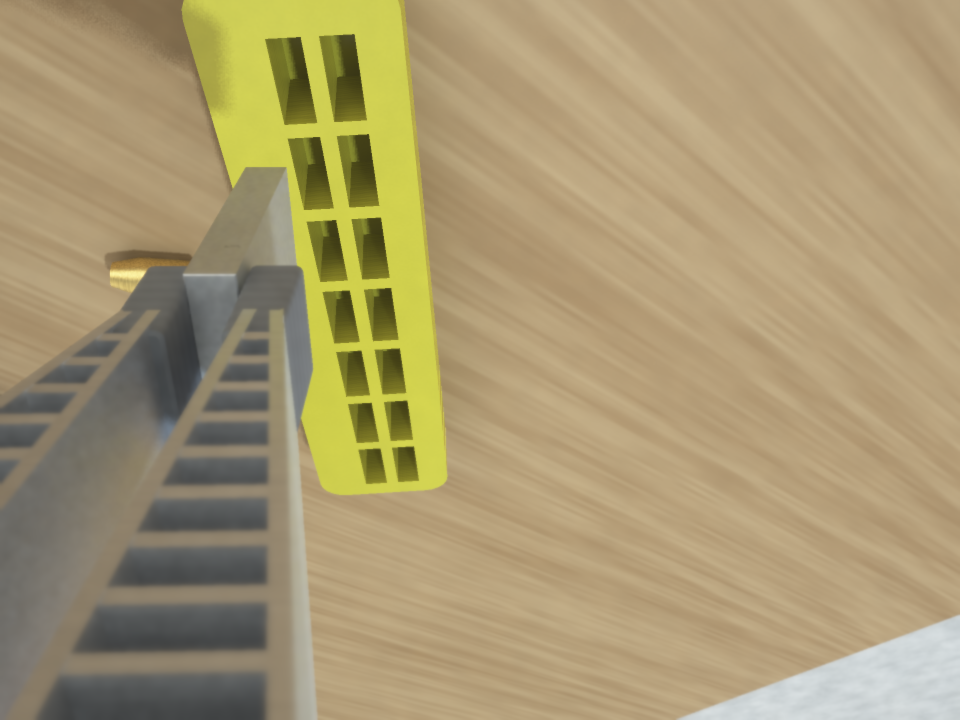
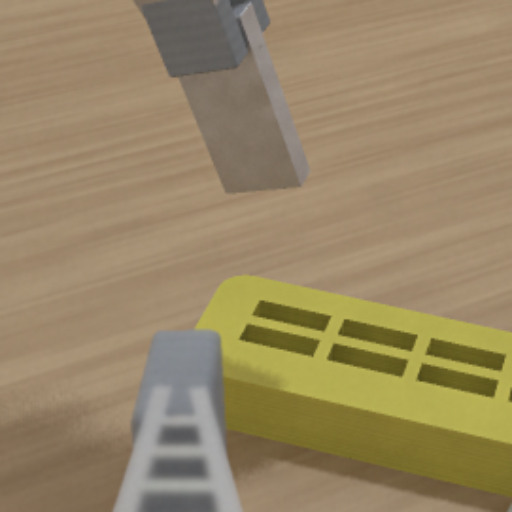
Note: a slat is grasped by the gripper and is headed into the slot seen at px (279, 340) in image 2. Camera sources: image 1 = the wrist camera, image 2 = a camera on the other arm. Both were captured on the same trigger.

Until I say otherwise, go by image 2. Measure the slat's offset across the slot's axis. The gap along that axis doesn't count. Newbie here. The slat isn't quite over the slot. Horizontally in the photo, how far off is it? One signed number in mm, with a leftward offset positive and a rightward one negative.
+4 mm
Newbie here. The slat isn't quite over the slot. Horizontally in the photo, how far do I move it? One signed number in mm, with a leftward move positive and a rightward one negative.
-4 mm
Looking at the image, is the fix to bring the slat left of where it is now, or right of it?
The fix is to bring it right.
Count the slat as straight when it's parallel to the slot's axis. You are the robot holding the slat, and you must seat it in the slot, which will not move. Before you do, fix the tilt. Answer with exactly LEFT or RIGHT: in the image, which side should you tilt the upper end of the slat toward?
RIGHT
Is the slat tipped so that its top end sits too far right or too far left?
left
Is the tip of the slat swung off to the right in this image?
Yes.
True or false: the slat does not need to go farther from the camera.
True
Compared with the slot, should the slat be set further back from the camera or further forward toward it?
Further forward
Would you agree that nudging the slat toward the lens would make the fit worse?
No
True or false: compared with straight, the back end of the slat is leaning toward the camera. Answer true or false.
false
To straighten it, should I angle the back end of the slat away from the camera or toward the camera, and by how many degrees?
Toward the camera, 5 degrees
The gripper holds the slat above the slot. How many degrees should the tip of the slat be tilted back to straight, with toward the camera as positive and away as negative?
-5°
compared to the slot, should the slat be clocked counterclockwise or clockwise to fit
counterclockwise
